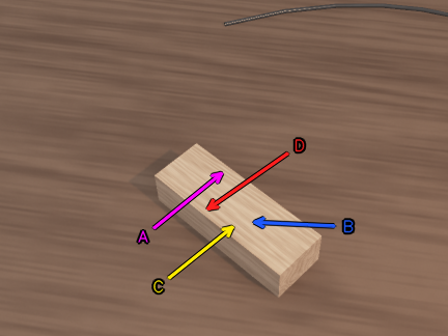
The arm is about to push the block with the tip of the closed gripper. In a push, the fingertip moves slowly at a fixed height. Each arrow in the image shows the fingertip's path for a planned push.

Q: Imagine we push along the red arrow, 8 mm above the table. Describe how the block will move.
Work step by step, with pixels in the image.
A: The push goes from [287, 153] to [208, 208].
In the image, it goes mostly left.
The center of mass is at [235, 216]. Projected to the push's height, it's at [235, 221].
The push's line passes above the center of mass.
Pushing left, above the center of mass, turns it counterclockwise.
Answer: It slides, and turns counterclockwise by about 30° (seen from above).
